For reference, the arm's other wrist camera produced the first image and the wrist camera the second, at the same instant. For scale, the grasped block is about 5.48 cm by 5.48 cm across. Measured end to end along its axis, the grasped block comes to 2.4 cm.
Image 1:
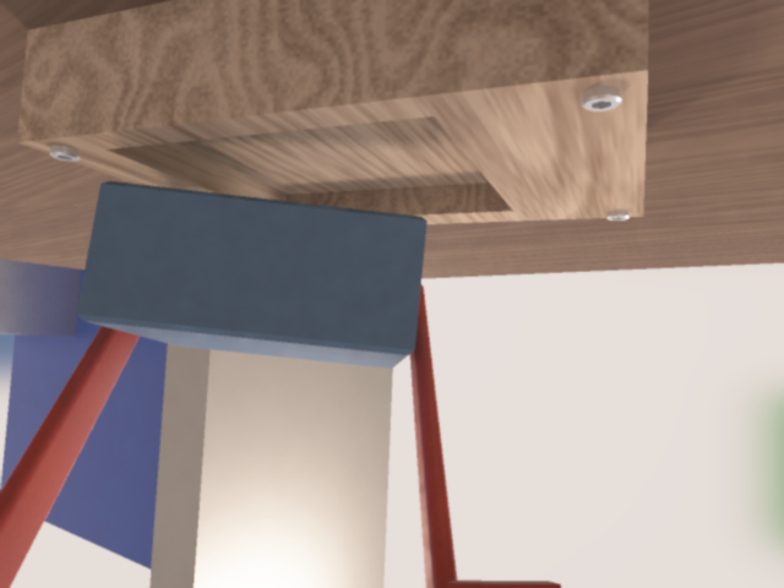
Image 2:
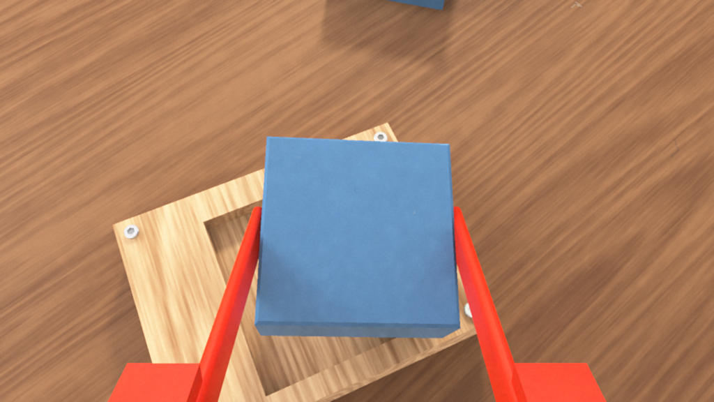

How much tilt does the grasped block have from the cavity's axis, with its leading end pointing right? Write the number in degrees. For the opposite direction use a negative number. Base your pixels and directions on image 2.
-3.5

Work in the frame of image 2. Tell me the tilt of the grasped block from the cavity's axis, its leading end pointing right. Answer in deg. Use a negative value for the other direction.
-3.5

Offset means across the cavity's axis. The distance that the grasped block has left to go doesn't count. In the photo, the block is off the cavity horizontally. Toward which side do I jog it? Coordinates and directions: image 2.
The left side

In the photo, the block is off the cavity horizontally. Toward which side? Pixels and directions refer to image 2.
The right side

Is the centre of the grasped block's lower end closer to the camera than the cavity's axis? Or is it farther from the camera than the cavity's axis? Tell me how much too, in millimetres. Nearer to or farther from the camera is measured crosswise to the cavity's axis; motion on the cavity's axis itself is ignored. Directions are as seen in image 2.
farther, 2 mm

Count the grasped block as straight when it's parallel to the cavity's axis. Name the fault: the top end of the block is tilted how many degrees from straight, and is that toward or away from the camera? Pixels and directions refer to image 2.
4.4 degrees toward the camera

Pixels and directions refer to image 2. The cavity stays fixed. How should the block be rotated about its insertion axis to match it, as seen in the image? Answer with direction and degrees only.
counterclockwise 23.9 degrees

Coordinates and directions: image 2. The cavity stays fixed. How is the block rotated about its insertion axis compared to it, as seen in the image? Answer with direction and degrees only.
clockwise 23.9 degrees
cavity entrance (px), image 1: [336, 184]
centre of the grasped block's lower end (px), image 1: [285, 237]
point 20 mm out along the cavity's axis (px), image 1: [331, 279]
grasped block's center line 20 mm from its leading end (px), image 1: [272, 331]
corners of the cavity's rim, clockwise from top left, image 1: [105, 149], [434, 116], [513, 211], [285, 220]
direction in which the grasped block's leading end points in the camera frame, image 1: [0.10, -0.98, 0.16]
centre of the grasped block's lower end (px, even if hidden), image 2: [352, 249]
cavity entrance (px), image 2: [321, 266]
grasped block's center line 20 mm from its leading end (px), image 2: [358, 231]
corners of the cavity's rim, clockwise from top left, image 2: [202, 221], [368, 158], [447, 314], [265, 396]
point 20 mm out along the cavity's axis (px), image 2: [319, 246]
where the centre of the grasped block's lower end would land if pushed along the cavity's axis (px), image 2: [352, 261]
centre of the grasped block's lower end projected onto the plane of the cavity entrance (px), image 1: [288, 184]

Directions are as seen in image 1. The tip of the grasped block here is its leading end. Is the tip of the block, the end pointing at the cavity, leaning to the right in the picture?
Yes

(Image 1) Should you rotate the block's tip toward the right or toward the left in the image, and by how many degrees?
Toward the left, 4.0°
